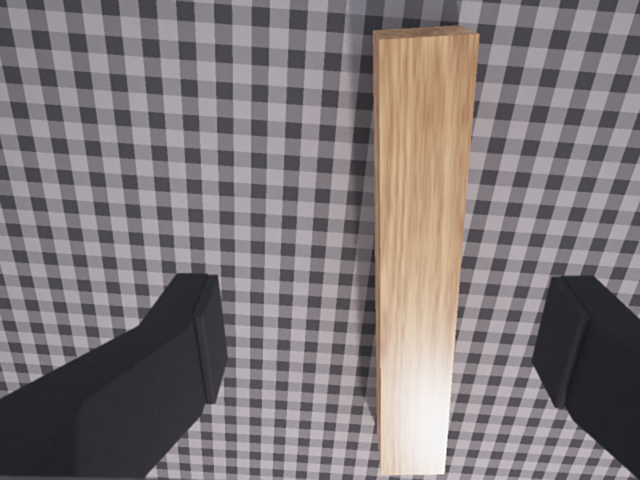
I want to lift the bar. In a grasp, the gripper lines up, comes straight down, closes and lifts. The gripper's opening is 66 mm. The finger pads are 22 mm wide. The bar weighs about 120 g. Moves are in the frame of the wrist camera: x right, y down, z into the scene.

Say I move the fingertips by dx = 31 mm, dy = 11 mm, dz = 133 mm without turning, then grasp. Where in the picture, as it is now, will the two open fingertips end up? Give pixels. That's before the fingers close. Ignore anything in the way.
(342, 297) and (483, 298)

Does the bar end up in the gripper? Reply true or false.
true

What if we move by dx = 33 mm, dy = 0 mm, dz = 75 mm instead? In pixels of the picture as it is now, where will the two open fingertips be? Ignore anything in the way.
(356, 285) and (542, 286)

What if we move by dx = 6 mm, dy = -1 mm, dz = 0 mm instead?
(250, 311) and (567, 313)

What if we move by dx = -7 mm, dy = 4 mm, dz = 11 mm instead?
(202, 328) and (487, 331)

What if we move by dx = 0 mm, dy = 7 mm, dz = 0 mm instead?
(223, 348) and (539, 351)

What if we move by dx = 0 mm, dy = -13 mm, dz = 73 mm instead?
(262, 250) and (450, 250)

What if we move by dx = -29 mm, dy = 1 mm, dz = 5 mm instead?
(98, 319) and (397, 321)

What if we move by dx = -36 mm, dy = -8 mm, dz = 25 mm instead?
(104, 271) and (357, 272)
